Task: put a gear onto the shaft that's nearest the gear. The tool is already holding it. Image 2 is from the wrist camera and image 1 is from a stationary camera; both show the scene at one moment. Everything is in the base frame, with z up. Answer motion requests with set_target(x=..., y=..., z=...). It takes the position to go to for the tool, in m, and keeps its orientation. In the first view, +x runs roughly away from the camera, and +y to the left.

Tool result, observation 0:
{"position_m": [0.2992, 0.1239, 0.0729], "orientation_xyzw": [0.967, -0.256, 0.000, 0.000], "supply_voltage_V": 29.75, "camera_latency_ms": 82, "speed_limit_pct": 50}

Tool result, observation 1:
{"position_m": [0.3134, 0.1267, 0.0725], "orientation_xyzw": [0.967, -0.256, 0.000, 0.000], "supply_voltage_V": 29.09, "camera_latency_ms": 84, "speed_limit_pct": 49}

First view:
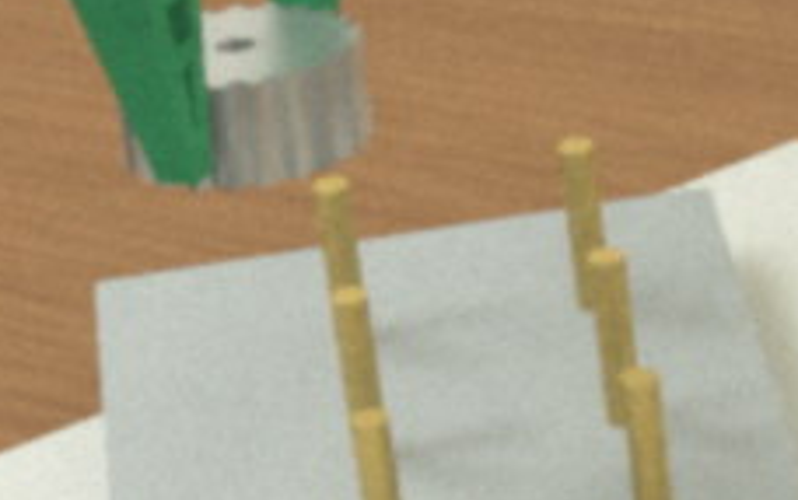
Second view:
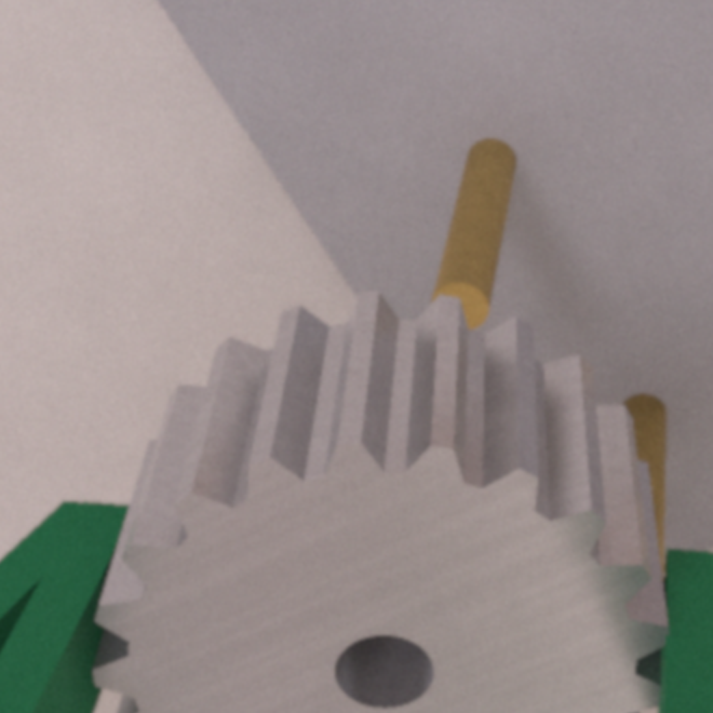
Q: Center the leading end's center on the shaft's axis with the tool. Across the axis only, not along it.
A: set_target(x=0.3065, y=0.1163, z=0.0725)
